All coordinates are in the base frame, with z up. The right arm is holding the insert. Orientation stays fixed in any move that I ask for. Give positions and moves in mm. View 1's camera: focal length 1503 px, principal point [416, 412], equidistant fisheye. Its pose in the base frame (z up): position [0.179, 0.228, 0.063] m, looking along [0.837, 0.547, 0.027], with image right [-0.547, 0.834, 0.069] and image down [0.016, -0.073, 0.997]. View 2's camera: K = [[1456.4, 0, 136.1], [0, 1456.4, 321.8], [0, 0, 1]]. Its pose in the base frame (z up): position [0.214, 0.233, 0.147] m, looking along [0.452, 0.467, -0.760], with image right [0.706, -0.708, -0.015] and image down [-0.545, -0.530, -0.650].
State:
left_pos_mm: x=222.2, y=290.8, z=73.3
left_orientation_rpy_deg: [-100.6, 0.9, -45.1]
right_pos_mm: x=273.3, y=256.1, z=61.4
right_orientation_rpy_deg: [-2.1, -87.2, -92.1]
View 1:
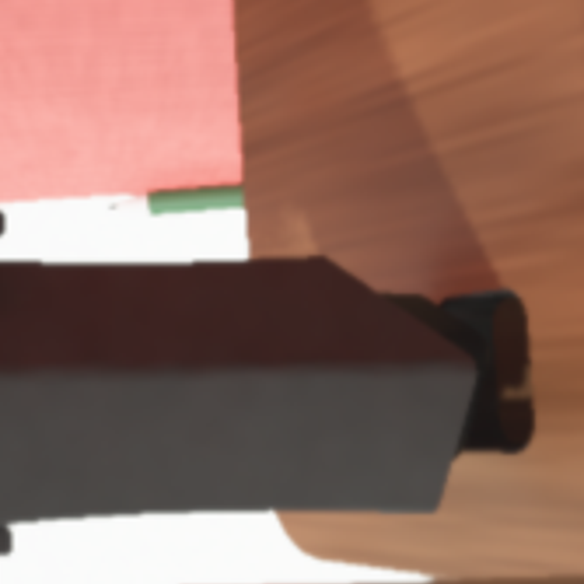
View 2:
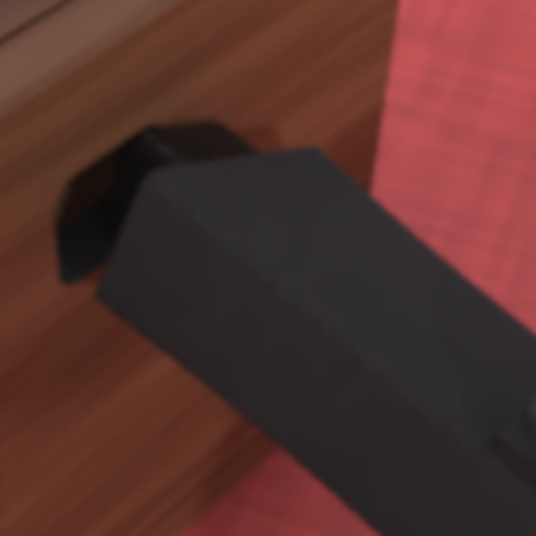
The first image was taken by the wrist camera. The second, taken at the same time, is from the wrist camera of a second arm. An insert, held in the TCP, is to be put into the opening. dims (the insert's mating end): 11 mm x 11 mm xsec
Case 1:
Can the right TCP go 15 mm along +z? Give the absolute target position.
x=273.3, y=256.1, z=76.4
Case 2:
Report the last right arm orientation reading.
[-2.1, -87.2, -92.1]
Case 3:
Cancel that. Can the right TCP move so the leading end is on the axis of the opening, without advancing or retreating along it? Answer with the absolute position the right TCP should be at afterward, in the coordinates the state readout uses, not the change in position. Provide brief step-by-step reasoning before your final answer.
Now at x=273.3, y=256.1, z=61.4
Move by x=-5.0, y=0.0, z=-0.2
x: 273.3 - 5.0 = 268.3
y: 256.1 + 0.0 = 256.1
z: 61.4 - 0.2 = 61.2
So: x=268.3, y=256.1, z=61.2
